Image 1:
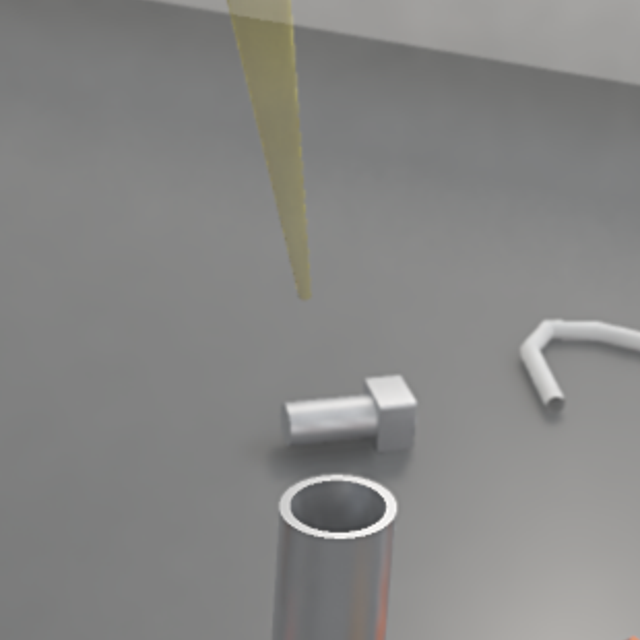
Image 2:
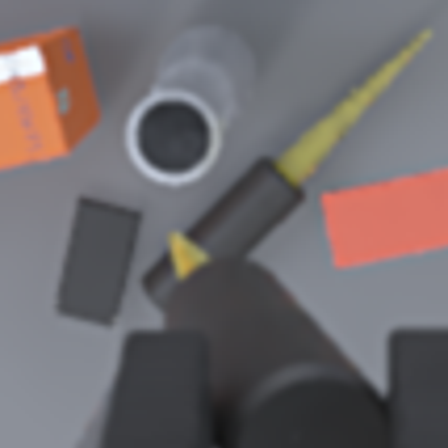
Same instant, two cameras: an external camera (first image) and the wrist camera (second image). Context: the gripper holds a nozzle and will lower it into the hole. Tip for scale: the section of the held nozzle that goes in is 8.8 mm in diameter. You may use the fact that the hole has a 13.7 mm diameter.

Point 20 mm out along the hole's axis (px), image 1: (347, 379)
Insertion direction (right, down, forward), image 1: [-0.11, 0.95, 0.28]
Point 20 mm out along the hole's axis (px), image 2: (162, 157)
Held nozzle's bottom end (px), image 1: (305, 296)
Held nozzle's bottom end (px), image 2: (174, 237)
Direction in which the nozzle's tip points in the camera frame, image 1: [0.06, 0.91, 0.41]
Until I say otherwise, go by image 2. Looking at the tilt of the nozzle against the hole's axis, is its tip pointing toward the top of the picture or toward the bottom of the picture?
Down
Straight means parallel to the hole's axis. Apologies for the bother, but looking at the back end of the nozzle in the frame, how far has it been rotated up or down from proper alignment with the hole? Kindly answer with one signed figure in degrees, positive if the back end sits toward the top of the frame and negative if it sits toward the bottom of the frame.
+2.2°
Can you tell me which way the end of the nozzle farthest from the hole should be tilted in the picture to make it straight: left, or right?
Left
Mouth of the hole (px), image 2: (173, 137)
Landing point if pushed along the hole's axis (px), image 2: (187, 200)
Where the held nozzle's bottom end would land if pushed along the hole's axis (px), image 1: (294, 468)
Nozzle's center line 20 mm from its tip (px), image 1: (286, 173)
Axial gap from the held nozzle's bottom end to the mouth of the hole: 27.6 mm
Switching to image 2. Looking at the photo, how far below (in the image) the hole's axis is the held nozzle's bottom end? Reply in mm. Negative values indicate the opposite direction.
11.5
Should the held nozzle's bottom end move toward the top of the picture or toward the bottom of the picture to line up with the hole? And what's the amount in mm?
11.5 mm up
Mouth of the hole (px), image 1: (338, 505)
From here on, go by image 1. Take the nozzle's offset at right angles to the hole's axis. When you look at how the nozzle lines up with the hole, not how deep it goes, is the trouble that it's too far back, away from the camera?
Yes
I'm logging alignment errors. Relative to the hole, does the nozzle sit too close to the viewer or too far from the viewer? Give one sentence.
It sits too far from the viewer.
